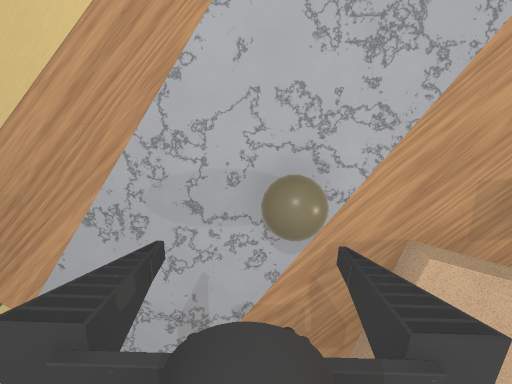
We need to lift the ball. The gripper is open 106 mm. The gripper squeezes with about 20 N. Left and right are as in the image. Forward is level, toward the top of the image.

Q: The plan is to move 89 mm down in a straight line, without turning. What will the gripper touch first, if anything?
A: The ball
